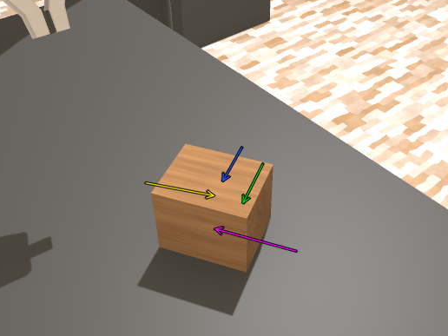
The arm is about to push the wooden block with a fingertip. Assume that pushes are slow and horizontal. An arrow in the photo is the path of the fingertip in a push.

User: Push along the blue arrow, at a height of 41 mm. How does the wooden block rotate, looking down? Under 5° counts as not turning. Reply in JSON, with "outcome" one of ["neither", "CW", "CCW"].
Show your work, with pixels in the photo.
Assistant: The push goes from (241, 147) to (222, 180).
In the photo, it goes mostly down.
The center of mass is at (215, 206). Projected to the push's height, it's at (214, 195).
The push's line passes through the center of mass.
Pushing down, through the center of mass, slides it with almost no turn.
Answer: {"outcome": "neither"}
